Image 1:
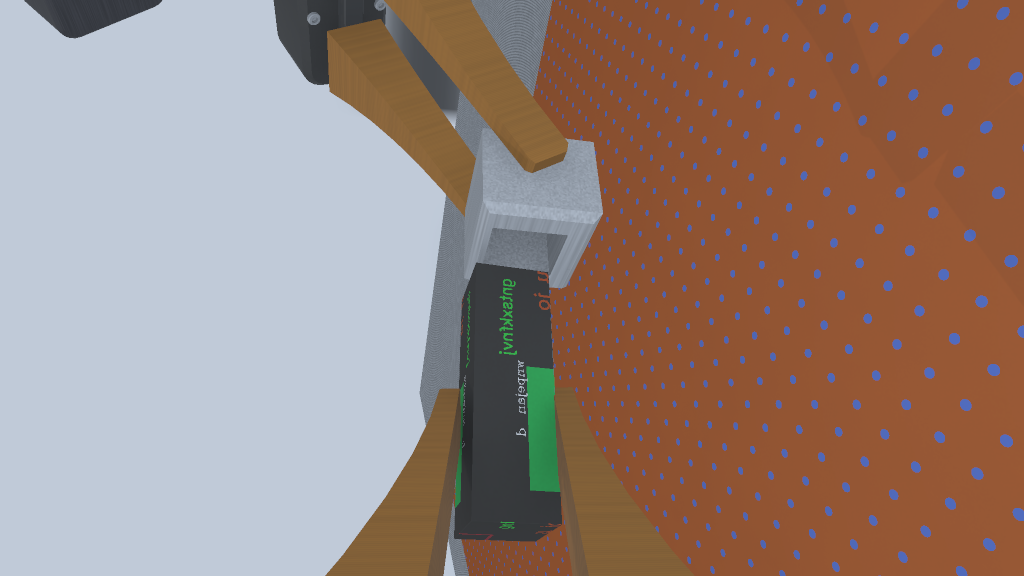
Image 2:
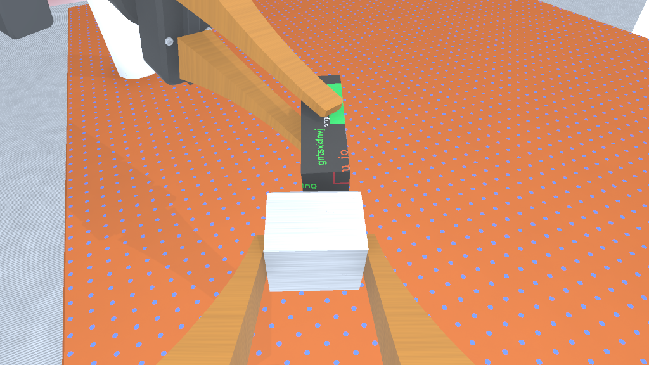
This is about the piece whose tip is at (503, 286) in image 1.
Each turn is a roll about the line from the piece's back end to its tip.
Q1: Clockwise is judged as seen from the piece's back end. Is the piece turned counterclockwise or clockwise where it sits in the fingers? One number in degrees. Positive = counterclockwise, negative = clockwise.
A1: -15

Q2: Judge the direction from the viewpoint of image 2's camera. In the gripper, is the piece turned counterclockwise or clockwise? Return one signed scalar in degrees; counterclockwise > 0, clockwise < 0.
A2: 15

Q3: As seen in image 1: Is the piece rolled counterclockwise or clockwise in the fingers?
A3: Clockwise
